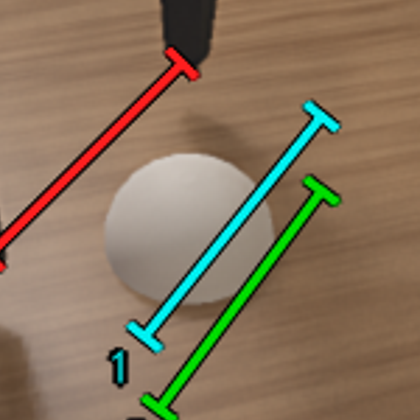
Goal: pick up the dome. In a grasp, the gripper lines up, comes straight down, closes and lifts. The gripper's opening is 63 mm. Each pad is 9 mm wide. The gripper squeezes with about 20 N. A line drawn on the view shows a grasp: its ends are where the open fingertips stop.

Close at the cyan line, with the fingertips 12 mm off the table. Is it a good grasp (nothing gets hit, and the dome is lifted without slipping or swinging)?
No.
